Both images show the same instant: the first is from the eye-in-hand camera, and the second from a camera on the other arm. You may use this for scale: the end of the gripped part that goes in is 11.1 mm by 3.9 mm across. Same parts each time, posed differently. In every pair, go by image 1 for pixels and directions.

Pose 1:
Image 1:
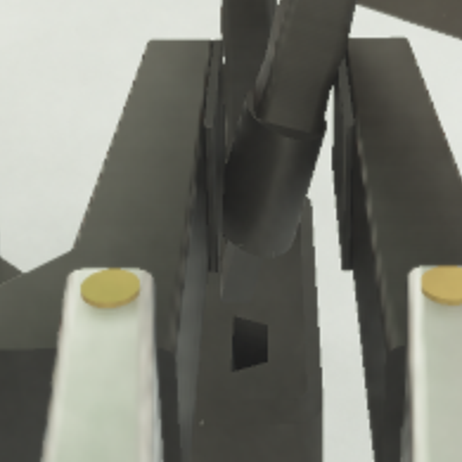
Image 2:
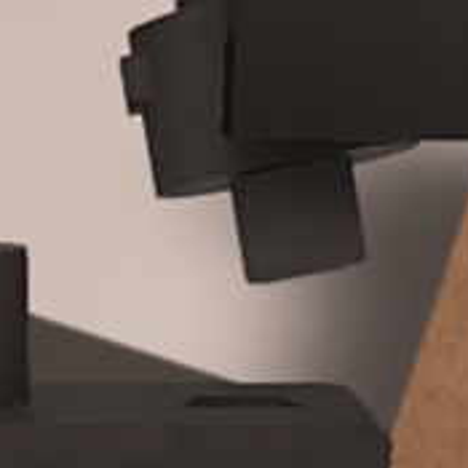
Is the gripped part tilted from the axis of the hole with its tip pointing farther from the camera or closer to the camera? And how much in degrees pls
11° closer
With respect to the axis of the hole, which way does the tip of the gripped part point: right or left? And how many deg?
17° left
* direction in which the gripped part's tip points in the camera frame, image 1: [-0.27, 0.94, 0.20]
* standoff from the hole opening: 12.1 mm

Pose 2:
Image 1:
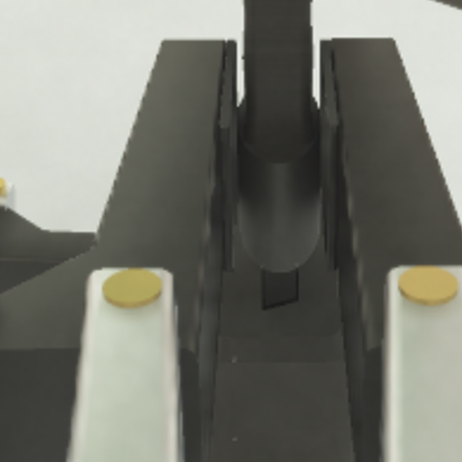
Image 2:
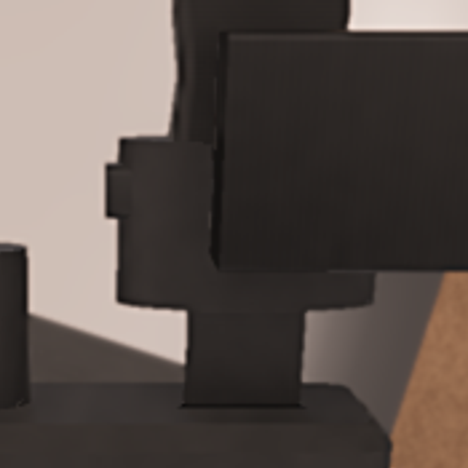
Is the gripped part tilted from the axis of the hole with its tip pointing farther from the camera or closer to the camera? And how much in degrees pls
0°
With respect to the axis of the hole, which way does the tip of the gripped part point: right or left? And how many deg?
0°
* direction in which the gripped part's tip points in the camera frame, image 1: [0.01, 0.92, 0.39]
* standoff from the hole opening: 0.2 mm

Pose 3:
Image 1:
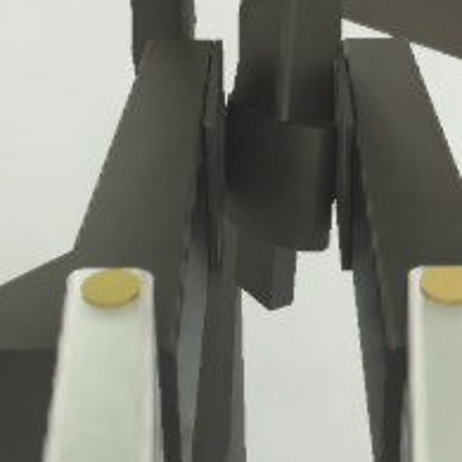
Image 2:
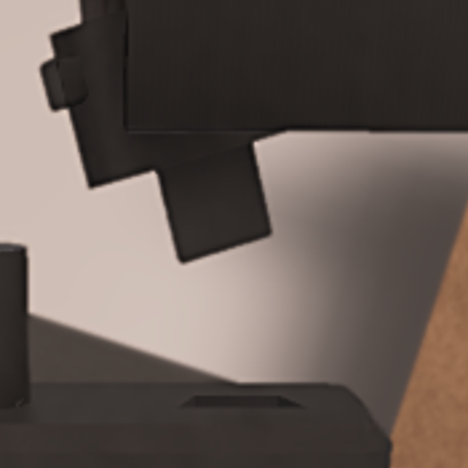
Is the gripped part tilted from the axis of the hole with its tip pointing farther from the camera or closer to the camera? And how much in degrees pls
15° closer
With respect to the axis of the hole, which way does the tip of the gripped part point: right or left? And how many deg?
7° left
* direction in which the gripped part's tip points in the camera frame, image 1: [-0.08, 0.99, 0.13]
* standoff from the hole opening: 11.8 mm

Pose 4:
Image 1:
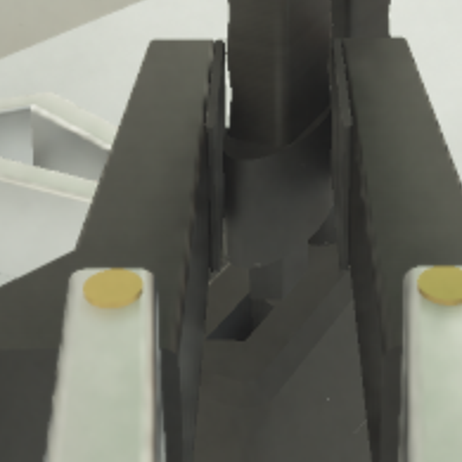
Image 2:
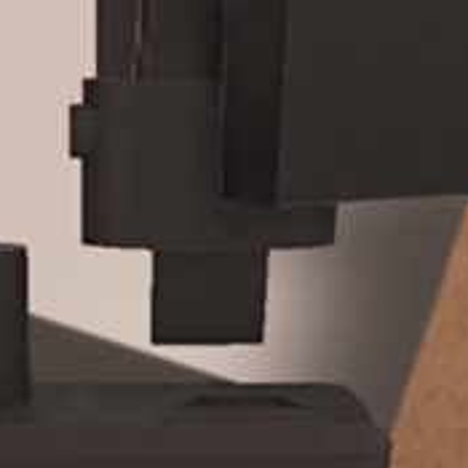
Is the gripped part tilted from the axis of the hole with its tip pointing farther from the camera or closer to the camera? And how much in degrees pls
0°
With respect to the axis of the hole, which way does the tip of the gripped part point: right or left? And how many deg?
0°
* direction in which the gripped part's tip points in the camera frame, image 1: [0.01, 0.92, 0.39]
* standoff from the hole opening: 4.9 mm

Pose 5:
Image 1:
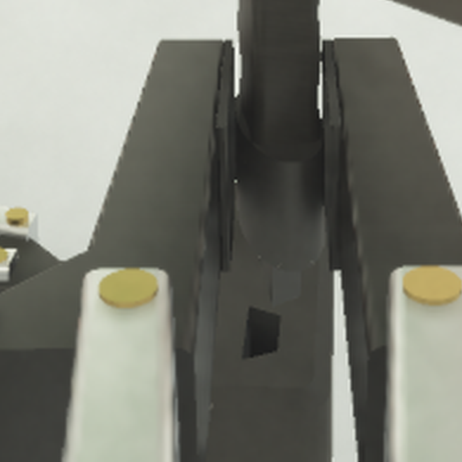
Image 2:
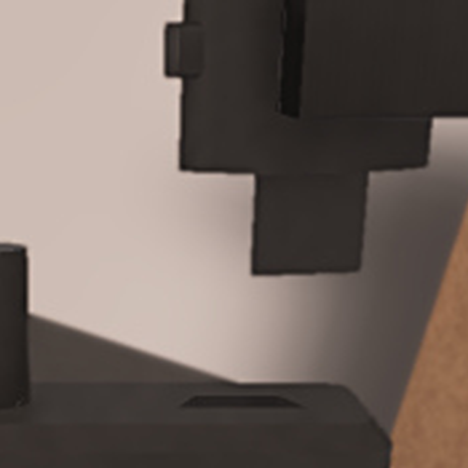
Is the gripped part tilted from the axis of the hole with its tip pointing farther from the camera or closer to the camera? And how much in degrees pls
0°
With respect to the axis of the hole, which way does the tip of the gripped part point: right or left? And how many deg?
0°
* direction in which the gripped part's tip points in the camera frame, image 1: [0.01, 0.92, 0.39]
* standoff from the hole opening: 11.7 mm
